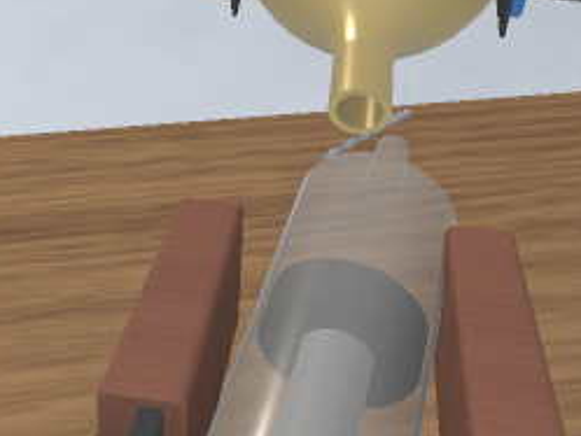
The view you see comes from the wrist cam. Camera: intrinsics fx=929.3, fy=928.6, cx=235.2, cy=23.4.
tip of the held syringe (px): (393, 147)
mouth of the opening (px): (359, 111)
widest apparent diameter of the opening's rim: 47 px
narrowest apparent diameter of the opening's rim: 34 px
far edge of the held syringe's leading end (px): (392, 158)
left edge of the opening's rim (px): (336, 110)
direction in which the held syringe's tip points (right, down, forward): [0.31, -0.54, 0.79]
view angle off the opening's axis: 43.8°
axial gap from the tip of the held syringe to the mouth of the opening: 0.008 m
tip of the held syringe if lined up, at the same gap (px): (357, 146)
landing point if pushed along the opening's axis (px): (394, 112)

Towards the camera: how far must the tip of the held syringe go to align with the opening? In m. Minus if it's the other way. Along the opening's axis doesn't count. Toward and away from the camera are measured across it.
0.000

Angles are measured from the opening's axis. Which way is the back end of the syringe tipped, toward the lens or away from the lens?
Toward the lens

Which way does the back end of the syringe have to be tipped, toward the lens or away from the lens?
Away from the lens

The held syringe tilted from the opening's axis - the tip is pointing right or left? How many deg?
8.9° right
